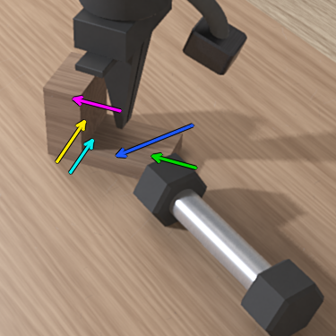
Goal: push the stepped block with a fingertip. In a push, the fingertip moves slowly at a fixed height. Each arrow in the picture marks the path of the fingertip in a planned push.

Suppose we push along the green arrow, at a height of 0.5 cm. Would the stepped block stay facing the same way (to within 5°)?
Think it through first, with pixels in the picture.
The push goes from (195, 167) to (153, 156).
In the picture, it goes mostly left.
The center of mass is at (94, 120). Projected to the push's height, it's at (94, 139).
The push's line passes through the center of mass.
Pushing left, through the center of mass, slides it with almost no turn.
Answer: Yes.
